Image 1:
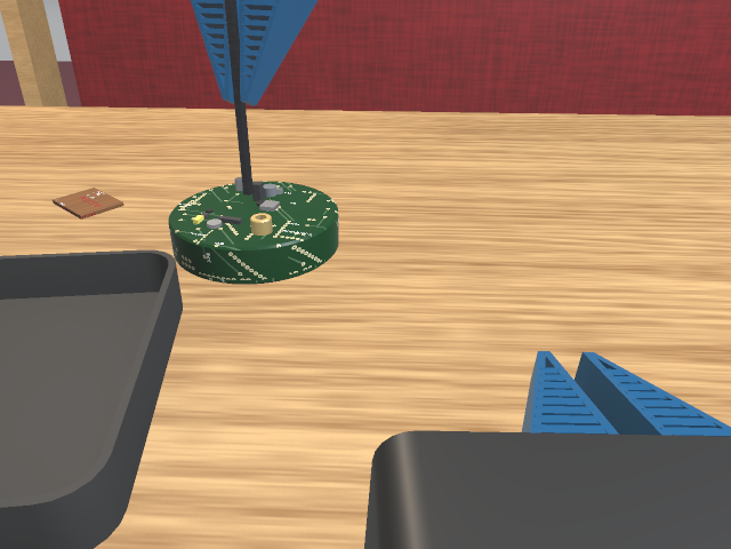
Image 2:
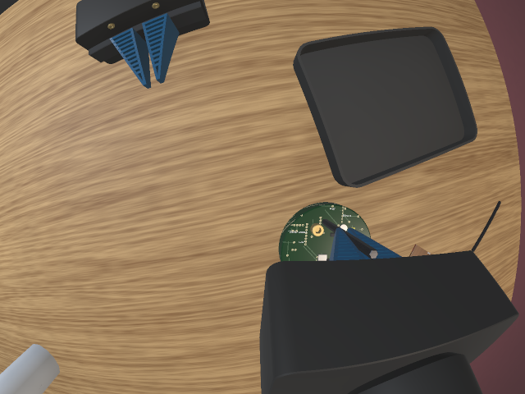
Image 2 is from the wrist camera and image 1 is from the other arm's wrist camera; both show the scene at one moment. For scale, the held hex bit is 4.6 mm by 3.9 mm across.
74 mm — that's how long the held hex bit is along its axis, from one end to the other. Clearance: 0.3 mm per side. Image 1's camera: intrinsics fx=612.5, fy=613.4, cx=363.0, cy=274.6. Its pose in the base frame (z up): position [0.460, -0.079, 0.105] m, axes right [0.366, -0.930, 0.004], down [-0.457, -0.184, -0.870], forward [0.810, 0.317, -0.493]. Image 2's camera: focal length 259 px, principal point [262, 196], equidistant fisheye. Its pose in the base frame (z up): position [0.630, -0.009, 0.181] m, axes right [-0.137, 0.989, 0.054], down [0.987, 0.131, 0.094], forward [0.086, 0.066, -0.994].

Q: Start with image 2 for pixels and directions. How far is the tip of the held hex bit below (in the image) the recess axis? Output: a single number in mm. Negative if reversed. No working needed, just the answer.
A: -9.4
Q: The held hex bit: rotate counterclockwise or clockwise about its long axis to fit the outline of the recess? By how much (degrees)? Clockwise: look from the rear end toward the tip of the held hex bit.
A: Can't tell exactly from this view: somewhere between 15 degrees clockwise and 25 degrees counterclockwise. I'd look again from closer, or from another side.
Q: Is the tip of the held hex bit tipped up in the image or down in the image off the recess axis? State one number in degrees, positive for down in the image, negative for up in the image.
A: 0
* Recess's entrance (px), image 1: [260, 217]
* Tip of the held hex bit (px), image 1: [248, 193]
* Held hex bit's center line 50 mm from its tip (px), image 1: [236, 63]
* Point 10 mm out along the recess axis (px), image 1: [259, 195]
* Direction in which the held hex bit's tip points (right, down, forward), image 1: [0.00, 0.87, 0.49]
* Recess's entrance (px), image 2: [318, 230]
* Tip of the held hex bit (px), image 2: [324, 221]
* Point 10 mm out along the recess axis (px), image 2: [321, 233]
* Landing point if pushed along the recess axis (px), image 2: [319, 218]
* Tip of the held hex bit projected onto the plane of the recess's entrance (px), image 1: [251, 226]
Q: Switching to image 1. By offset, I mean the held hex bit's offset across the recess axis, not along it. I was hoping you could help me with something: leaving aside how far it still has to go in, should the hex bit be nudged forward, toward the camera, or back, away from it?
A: back
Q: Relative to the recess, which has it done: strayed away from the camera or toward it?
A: toward
